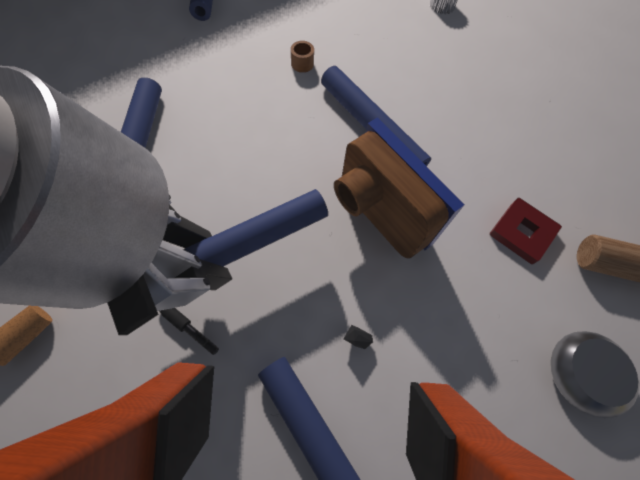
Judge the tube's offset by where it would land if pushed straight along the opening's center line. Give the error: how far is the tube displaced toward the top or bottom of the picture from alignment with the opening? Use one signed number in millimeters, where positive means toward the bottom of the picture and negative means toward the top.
-7 mm

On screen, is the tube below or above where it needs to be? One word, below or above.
above

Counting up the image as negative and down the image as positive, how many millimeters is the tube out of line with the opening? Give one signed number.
-7 mm

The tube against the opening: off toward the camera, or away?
away

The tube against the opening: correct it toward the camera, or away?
toward the camera

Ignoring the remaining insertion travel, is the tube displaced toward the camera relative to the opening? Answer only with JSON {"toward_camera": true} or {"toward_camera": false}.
{"toward_camera": false}

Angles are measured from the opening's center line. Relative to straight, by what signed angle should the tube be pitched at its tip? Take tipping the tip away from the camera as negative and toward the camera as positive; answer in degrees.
-3°

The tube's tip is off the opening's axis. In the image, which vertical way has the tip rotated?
Down
